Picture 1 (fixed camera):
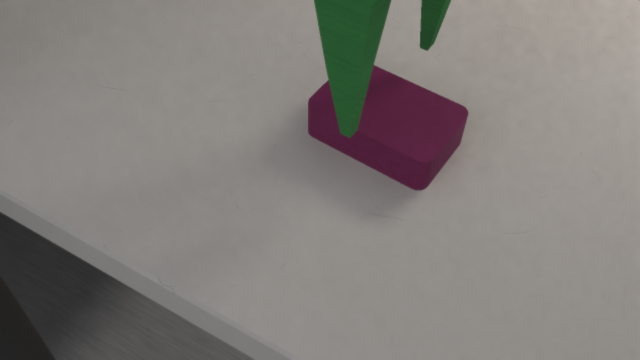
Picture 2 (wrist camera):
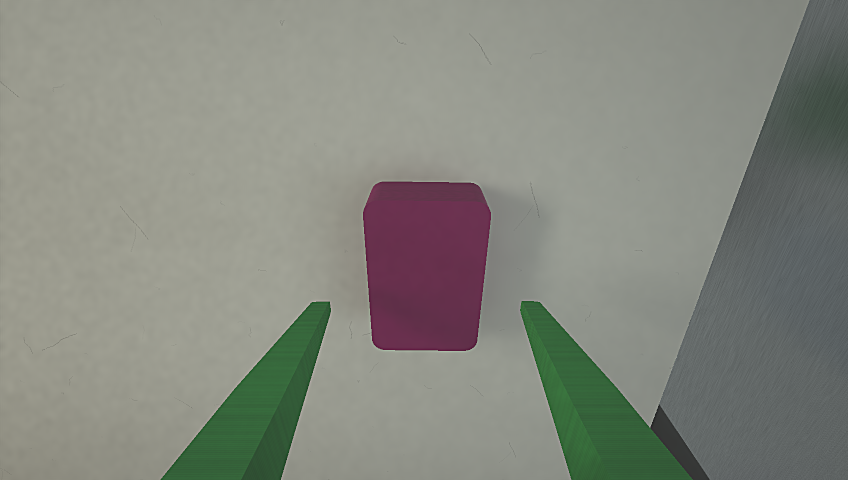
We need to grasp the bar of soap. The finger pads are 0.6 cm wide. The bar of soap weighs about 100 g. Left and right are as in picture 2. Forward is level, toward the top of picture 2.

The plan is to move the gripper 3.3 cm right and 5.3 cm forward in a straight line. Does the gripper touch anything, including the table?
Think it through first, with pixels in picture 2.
Path of the gripper's tip: (425, 305) to (511, 195)
Height above the table: 4.2 cm to 4.2 cm
Nothing is in the way.
Answer: No
